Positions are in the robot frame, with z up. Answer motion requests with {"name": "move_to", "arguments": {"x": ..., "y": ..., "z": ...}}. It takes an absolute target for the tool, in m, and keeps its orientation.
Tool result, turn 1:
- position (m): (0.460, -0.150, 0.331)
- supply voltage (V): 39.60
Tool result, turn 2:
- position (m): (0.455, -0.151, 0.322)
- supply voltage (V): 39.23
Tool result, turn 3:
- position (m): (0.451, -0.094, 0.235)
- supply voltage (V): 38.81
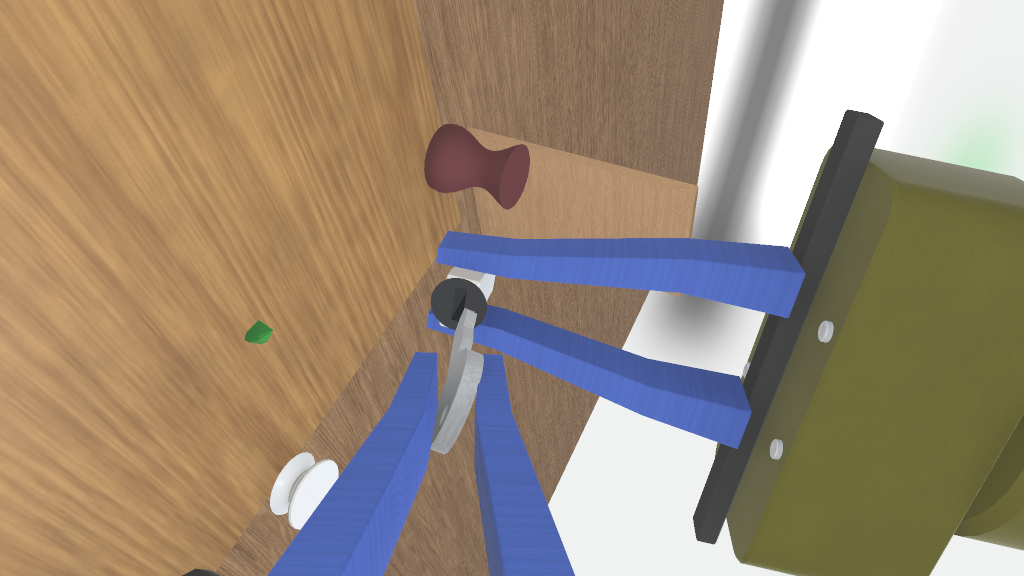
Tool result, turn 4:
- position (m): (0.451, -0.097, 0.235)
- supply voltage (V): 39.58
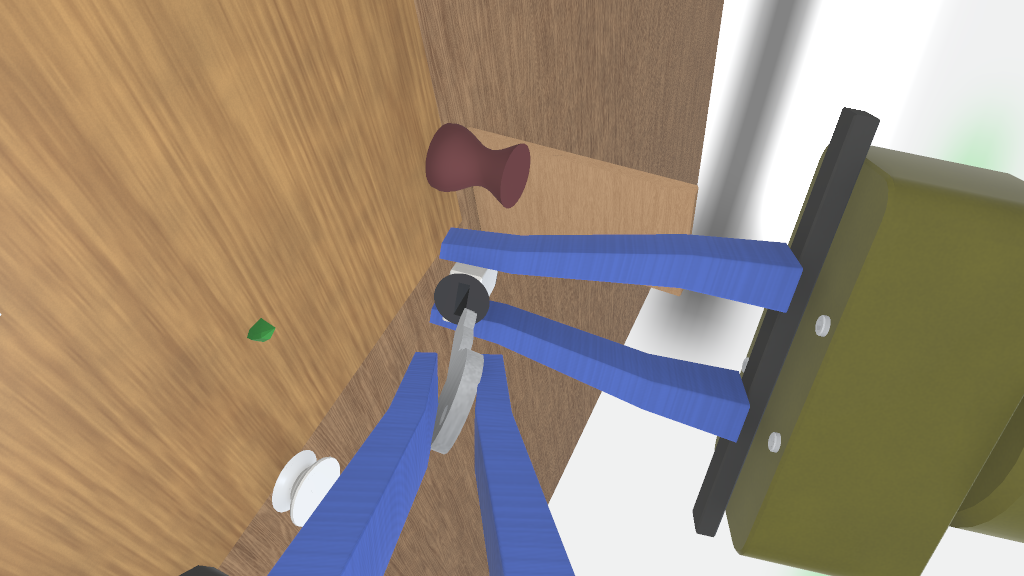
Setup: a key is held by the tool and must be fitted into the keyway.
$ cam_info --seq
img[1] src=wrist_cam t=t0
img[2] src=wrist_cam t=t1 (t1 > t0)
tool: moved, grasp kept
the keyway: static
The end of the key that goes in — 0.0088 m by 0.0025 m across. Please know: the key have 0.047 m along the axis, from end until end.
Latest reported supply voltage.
39.58 V
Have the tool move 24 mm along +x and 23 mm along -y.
{"name": "move_to", "arguments": {"x": 0.475, "y": -0.120, "z": 0.235}}
